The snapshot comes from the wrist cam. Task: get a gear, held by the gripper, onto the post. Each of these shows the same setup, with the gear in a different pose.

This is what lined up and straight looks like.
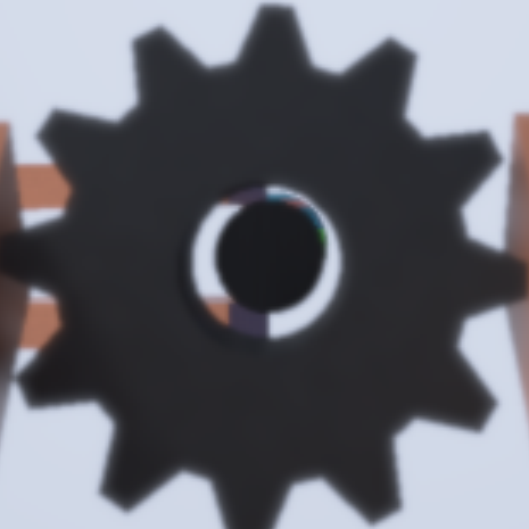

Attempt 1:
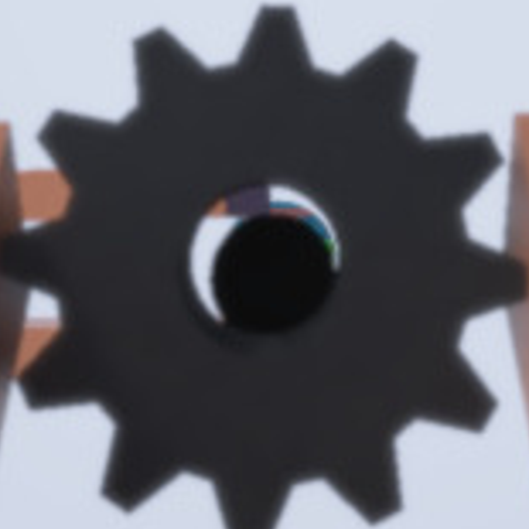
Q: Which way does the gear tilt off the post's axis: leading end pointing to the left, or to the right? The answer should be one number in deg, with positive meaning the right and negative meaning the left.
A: -0.5
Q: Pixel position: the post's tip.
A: (273, 278)
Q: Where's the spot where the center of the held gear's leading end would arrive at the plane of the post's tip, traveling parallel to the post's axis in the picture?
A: (265, 259)

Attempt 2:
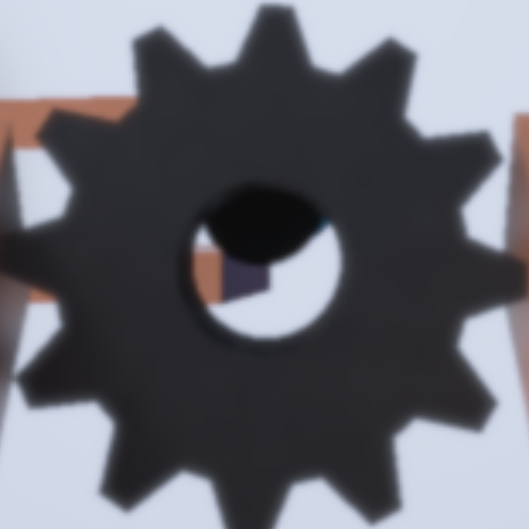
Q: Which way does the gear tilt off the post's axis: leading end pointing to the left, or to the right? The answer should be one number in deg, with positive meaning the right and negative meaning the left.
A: -1.5
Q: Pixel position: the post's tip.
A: (261, 201)
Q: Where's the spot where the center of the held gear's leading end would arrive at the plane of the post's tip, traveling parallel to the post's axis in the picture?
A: (267, 259)

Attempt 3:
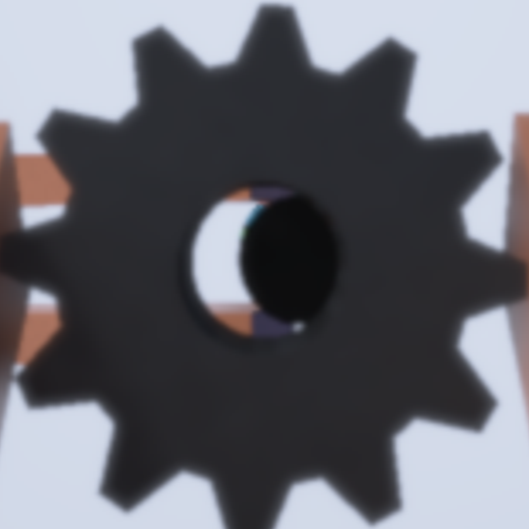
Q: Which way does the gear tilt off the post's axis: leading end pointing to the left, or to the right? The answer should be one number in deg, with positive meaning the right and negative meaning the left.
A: 0.0
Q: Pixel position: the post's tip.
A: (302, 259)
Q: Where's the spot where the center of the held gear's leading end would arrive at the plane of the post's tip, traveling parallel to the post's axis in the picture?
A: (266, 261)

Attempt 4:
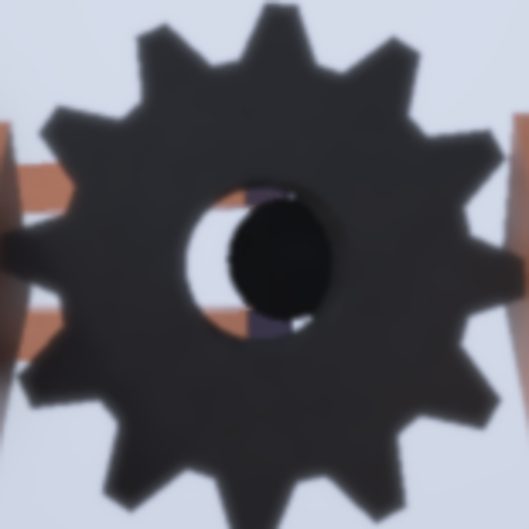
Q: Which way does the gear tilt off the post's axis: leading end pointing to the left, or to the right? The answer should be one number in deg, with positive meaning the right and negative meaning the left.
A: -4.3
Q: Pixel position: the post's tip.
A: (286, 258)
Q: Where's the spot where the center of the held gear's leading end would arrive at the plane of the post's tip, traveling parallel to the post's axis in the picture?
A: (265, 262)

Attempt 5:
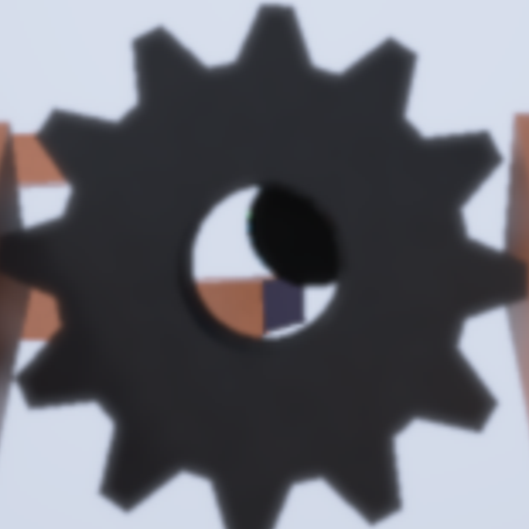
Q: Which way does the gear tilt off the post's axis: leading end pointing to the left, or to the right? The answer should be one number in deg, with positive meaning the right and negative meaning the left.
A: 0.0
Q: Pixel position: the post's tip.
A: (313, 222)
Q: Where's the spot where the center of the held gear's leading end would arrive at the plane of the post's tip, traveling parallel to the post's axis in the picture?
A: (266, 261)

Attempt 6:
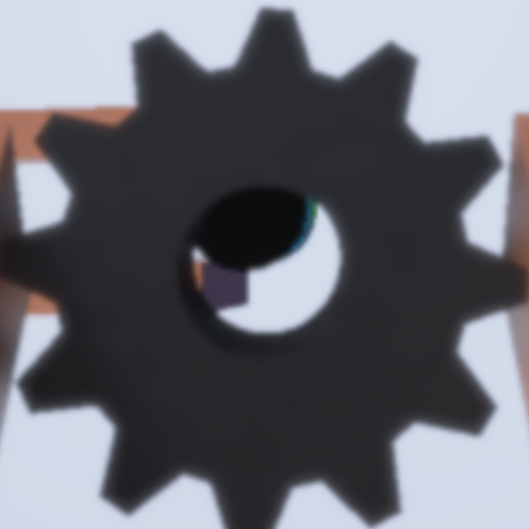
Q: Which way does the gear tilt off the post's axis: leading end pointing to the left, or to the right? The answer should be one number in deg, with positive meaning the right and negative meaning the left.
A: 0.0
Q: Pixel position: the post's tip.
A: (244, 207)
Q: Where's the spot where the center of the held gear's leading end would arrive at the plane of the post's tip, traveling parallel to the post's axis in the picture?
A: (267, 255)

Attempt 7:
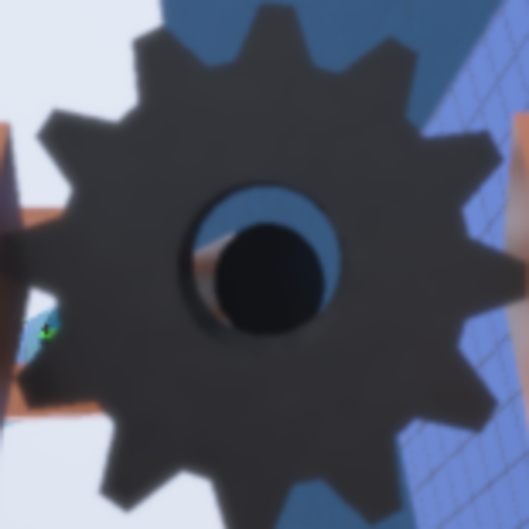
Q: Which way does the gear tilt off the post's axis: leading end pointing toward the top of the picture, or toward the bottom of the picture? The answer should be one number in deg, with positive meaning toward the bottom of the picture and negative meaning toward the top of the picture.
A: -1.3
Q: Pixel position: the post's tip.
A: (270, 281)
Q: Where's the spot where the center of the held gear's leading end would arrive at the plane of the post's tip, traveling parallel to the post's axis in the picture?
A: (224, 278)
